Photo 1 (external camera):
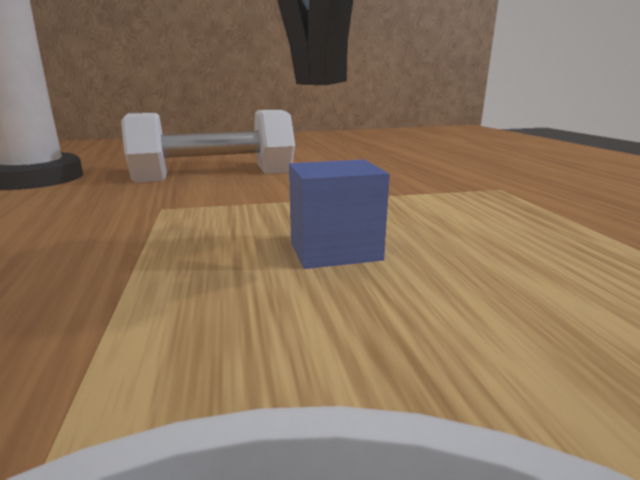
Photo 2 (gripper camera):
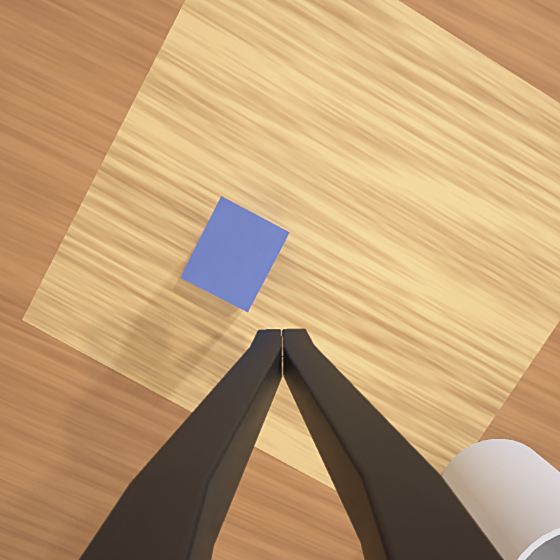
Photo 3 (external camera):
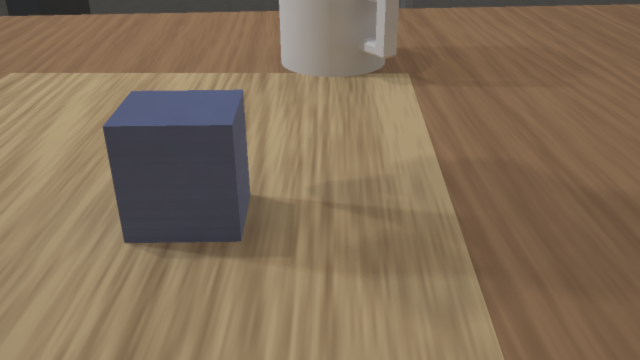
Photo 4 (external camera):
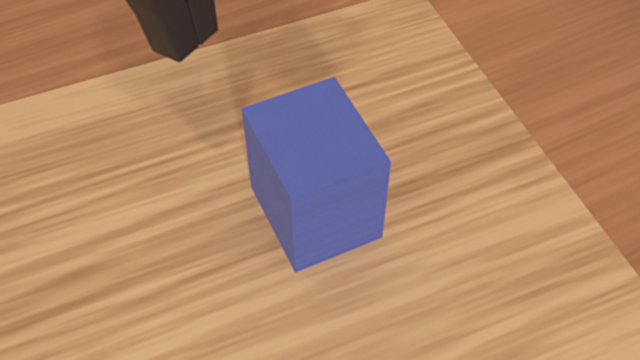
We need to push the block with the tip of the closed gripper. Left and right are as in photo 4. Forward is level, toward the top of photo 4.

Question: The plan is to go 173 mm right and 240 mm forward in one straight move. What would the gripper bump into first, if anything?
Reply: Nothing
